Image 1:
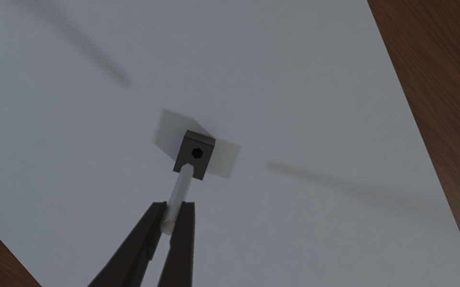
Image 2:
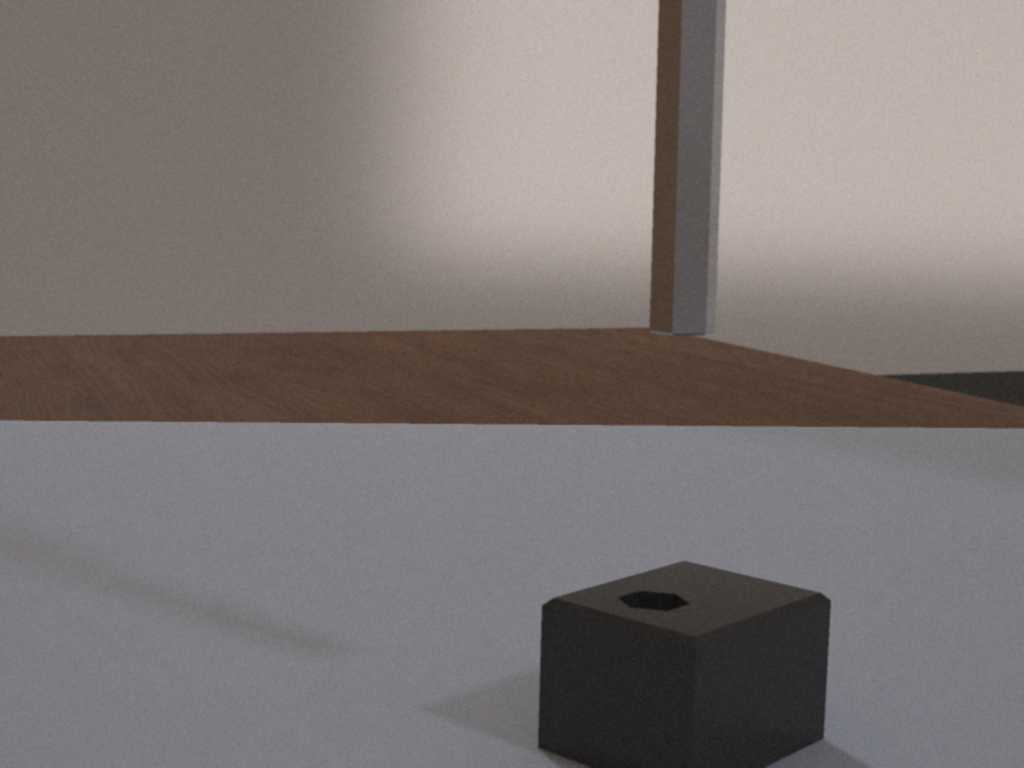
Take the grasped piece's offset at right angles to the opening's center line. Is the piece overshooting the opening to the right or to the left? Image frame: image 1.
left

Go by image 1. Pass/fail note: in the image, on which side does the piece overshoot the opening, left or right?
Left

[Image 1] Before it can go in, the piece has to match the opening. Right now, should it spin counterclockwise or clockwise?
clockwise

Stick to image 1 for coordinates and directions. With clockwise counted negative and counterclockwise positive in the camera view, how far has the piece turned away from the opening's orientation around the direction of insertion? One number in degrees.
+20°
